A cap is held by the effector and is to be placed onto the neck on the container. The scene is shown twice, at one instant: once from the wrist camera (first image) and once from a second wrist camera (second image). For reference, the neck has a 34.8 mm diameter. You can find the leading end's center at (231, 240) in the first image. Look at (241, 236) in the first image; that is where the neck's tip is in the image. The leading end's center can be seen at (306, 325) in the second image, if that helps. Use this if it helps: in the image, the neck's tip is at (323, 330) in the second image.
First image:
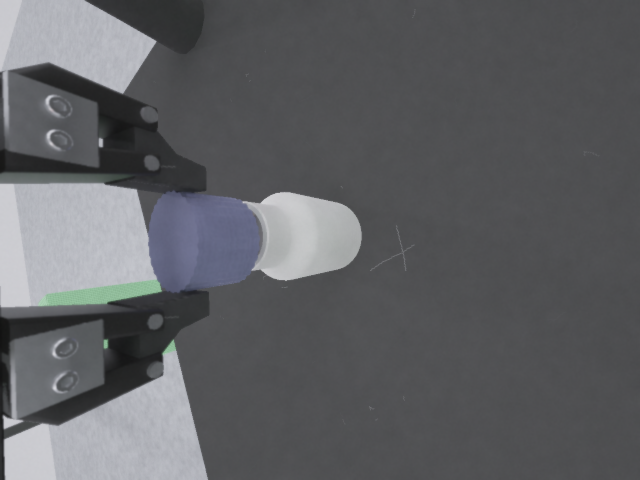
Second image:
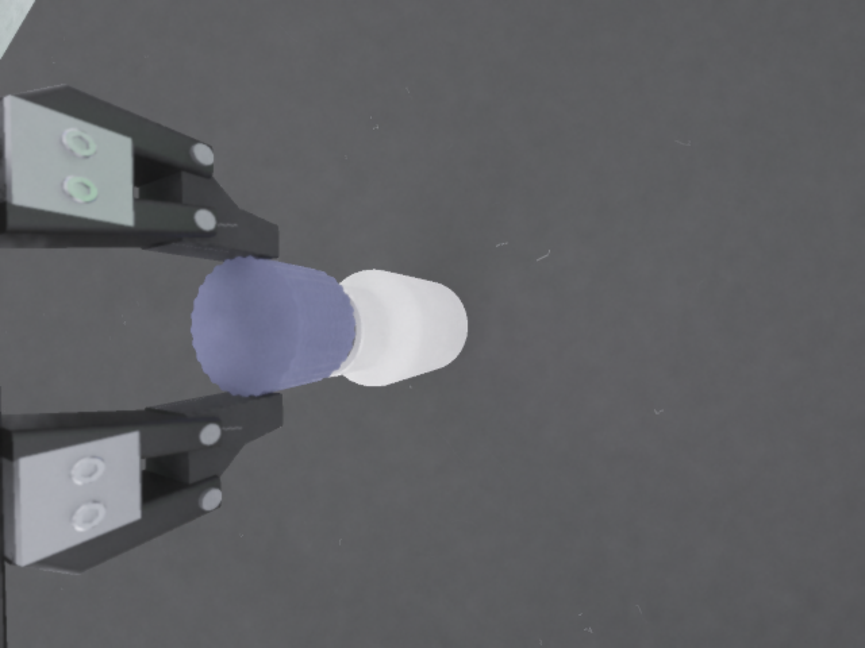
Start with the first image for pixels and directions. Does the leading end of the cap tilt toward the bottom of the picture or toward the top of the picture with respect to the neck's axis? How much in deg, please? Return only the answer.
0°
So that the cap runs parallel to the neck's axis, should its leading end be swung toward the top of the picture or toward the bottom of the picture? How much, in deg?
0°
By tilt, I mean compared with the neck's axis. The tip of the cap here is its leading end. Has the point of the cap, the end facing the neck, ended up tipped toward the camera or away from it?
Toward the camera
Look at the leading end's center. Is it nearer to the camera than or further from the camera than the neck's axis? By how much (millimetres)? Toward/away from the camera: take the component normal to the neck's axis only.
nearer, 1.2 mm
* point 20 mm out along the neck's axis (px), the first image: (206, 236)
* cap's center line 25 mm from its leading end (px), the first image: (177, 241)
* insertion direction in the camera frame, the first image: [0.53, -0.01, 0.85]
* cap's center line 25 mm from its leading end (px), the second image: (249, 326)
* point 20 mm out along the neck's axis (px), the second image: (281, 331)
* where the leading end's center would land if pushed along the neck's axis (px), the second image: (321, 325)
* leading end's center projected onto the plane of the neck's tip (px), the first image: (243, 240)
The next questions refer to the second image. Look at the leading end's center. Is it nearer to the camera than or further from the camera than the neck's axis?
further
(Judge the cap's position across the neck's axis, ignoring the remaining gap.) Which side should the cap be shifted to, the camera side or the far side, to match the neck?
The camera side, 1.2 mm.
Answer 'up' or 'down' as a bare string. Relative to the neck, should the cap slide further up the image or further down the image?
down
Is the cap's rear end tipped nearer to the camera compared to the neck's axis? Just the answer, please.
yes
